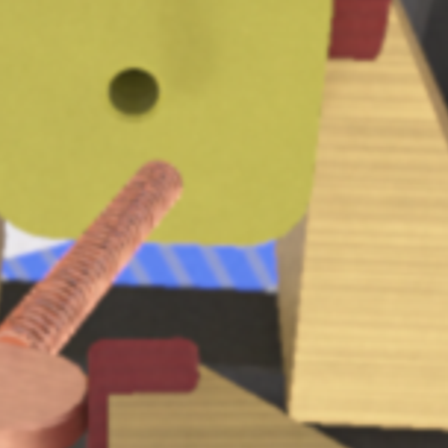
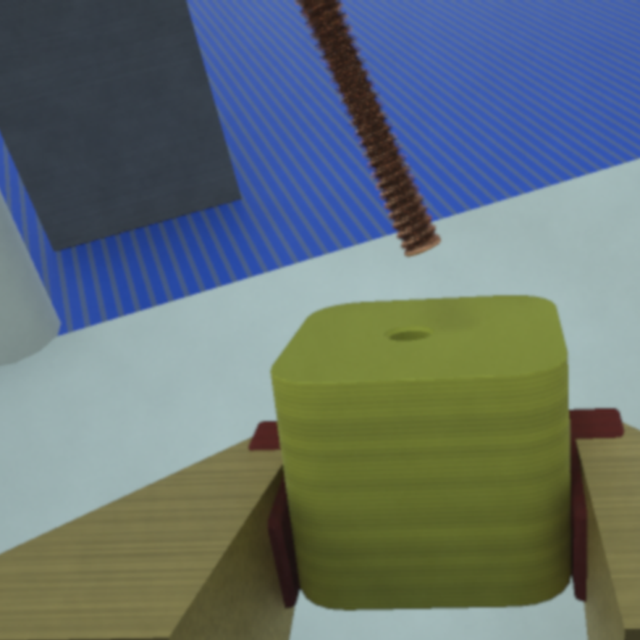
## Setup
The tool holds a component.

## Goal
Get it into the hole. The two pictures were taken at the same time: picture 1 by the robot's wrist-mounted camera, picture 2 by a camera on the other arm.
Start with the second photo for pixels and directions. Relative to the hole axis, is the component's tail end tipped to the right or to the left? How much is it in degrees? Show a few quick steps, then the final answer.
Leading end at (423, 249)
20 mm back along its center line: (335, 40)
If it were straight, that would be at (407, 22)
The difference has a component of 73.4 px to the left
At about 11.43 px/mm, that's 73.4 / 11.43 = 6.4 mm
Its tail end leans asin(6.4 / 20) = 19° that way, so its leading end points to the right
So: 19 deg left
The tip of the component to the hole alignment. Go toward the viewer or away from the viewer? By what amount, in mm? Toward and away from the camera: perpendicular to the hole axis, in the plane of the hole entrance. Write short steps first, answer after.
The second photo: leading end at (423, 249), hole at (409, 333)
The first photo: leading end at (160, 180), hole at (133, 93)
Let g be the gap along the axis, d the offset away from the second photo's camera, and s the offset to the right in the second photo
s ≈ 2.0 mm
In the second photo it looks 7.9 mm out along the axis: 0.96 g + 0.29 d = 7.9
In the first photo it looks 6.9 mm out along the axis: 0.36 g - 0.93 d - 0.09 s = 6.9
Solving: g = 9.4 mm, d = -4.0 mm
So: 4.0 mm away
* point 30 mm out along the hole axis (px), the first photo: (128, 253)
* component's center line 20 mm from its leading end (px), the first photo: (68, 291)
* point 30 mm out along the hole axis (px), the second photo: (384, 19)
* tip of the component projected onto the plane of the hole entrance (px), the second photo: (430, 343)
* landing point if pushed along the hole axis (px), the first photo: (160, 135)
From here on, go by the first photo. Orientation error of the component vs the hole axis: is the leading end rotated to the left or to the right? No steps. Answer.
right
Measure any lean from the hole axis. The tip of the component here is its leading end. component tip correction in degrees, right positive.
-19
